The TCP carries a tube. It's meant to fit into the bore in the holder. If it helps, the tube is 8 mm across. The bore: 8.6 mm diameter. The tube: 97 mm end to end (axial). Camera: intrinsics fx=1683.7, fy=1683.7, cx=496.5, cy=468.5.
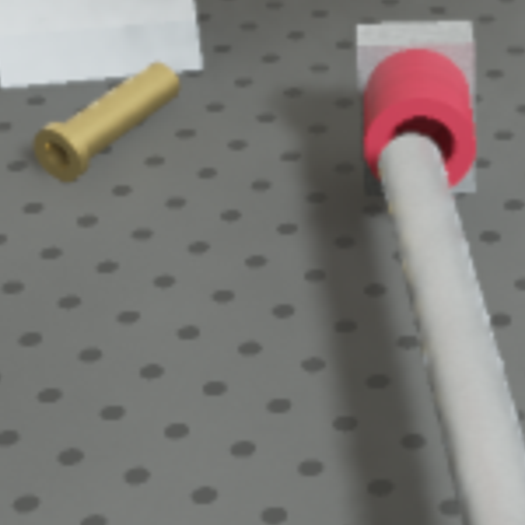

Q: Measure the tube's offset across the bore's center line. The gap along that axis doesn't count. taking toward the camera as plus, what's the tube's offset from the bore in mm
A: +2 mm
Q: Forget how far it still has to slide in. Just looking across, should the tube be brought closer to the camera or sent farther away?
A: farther away
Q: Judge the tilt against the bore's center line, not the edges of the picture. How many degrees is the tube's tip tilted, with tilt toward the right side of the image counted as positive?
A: -6°
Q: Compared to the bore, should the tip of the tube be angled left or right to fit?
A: Right.
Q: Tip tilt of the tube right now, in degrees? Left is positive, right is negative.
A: +6°
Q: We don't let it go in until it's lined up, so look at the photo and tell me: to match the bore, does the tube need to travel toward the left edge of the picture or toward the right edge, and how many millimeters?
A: Toward the right edge, 2 mm
